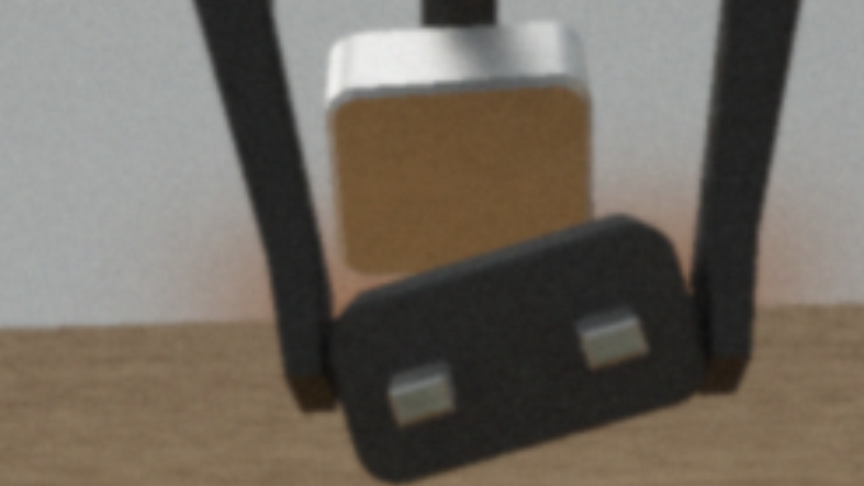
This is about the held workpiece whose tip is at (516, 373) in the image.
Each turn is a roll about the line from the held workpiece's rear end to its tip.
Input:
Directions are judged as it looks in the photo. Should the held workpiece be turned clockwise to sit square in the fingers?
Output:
Yes
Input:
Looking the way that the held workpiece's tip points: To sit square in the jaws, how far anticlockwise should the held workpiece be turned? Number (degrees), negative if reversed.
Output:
14
